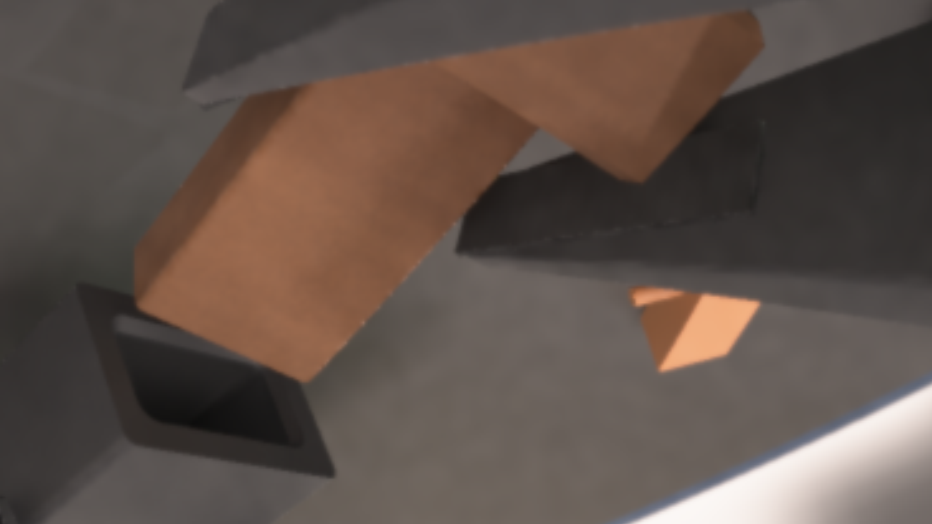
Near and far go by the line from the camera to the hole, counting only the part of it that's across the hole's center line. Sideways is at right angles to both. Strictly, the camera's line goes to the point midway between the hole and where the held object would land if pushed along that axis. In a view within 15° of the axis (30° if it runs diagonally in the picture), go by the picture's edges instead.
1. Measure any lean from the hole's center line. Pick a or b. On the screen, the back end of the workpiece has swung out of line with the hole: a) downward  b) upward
b

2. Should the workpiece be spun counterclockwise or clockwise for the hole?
Counterclockwise

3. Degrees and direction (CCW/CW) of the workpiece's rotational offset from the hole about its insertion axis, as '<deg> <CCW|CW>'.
21 CW

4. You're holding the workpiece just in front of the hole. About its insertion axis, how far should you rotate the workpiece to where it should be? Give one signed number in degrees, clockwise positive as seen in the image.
-21°

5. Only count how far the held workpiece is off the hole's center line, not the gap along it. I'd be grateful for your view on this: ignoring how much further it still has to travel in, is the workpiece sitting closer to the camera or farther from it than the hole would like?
farther

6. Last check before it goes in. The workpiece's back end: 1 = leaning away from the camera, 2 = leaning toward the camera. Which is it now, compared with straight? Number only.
2

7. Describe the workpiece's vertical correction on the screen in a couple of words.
Move it down

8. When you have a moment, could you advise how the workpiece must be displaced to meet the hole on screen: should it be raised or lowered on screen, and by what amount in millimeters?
Lowered, 3.9 mm

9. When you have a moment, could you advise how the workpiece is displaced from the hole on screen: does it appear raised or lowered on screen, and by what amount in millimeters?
Raised, 3.9 mm
